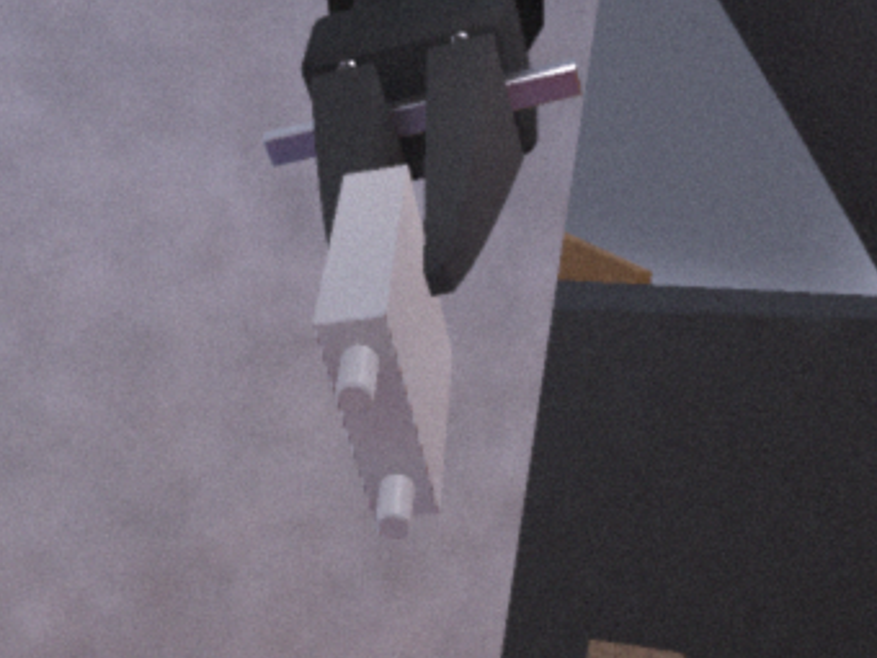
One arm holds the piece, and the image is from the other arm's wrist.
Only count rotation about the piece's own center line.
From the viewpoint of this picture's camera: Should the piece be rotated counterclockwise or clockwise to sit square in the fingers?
counterclockwise
